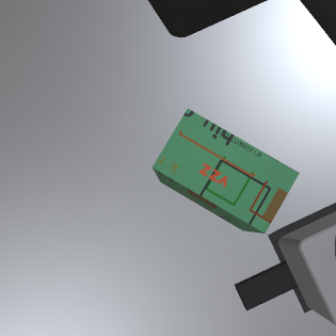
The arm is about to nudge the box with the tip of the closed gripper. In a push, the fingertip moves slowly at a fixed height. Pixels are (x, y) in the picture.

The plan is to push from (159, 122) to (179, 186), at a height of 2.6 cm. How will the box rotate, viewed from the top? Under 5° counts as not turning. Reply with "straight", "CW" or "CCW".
CCW
